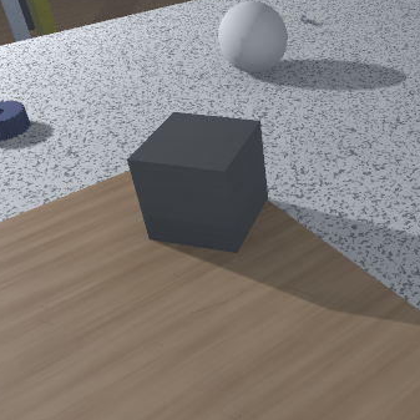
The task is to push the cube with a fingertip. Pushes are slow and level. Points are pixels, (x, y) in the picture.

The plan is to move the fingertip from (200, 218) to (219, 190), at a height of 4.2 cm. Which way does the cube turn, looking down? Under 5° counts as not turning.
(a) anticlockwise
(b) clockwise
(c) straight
a
